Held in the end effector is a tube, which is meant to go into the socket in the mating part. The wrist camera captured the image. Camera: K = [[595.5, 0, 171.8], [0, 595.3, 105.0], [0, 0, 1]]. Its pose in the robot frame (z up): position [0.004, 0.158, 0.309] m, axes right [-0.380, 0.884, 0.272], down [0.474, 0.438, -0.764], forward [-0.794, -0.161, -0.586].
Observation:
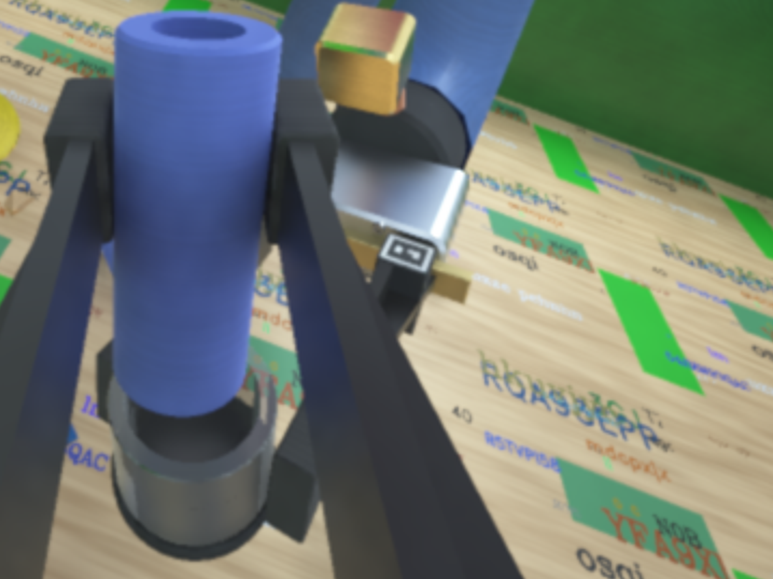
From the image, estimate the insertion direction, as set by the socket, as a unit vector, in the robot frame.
[0.00, 0.33, -0.94]

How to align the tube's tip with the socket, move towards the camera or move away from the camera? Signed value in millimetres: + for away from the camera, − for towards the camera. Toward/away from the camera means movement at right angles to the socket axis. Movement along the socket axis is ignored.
6.8

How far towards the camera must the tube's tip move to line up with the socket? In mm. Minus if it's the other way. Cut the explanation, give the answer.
-6.8
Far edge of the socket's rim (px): (188, 336)
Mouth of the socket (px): (191, 393)

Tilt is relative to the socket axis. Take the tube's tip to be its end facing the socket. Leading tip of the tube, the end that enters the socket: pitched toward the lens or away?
Toward the lens

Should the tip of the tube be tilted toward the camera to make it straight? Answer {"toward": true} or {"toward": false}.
{"toward": false}

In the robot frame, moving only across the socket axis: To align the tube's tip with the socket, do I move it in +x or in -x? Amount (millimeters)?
-x, 7.3 mm
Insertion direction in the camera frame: [0.04, 0.87, 0.50]
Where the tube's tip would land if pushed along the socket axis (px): (182, 420)
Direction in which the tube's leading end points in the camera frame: [-0.04, 0.93, 0.36]
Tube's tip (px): (179, 360)
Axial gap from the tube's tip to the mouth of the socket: 21.5 mm

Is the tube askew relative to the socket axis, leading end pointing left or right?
Left

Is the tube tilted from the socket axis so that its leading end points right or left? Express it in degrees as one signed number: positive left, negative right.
5
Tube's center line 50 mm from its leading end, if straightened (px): (170, 171)
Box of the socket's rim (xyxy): [123, 336, 260, 462]
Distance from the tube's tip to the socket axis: 7.3 mm
